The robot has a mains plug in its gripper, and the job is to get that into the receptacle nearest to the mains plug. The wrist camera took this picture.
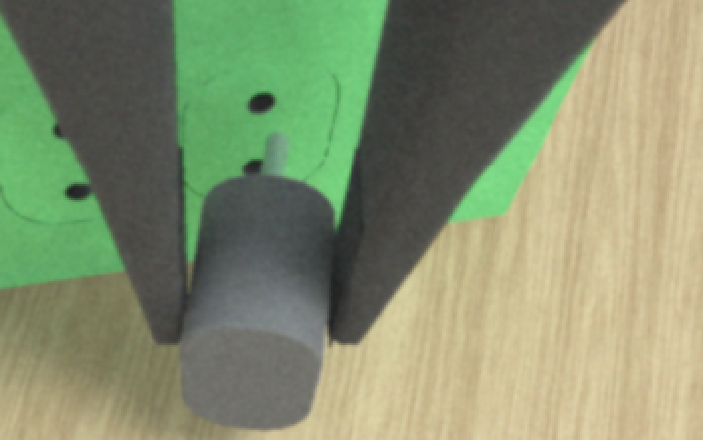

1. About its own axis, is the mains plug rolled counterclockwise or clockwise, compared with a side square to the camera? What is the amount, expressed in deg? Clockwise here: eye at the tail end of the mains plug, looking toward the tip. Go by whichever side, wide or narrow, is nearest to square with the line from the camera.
counterclockwise, 1°

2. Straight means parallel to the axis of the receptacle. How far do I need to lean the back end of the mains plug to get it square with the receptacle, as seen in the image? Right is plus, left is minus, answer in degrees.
17°

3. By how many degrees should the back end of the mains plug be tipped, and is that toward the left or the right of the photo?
17°, toward the right.

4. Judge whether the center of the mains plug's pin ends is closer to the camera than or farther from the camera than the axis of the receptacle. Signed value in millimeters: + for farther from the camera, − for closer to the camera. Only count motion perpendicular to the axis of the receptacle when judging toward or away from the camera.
1

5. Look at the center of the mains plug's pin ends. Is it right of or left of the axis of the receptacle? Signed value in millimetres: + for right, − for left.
2

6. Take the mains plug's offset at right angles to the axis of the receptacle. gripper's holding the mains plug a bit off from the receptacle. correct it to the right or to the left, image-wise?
to the left

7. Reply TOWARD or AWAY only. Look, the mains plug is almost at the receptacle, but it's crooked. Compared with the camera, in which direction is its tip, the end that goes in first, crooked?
AWAY

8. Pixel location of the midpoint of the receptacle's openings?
(258, 136)

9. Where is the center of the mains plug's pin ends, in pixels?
(274, 171)

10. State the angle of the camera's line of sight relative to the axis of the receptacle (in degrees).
52°

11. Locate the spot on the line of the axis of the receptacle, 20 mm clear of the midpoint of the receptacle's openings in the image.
(277, 218)

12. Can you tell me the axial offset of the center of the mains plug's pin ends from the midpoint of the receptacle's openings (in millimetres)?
8 mm

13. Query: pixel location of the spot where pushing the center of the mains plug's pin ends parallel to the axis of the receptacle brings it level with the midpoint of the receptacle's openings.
(266, 137)

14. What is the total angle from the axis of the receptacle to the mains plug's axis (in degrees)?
17°
